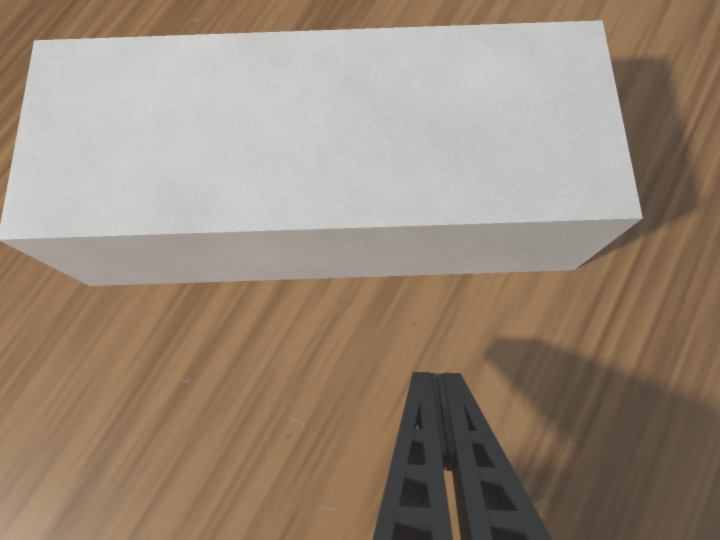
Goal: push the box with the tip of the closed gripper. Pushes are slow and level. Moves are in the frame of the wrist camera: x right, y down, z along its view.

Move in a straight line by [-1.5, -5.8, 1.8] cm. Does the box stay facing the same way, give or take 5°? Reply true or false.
false
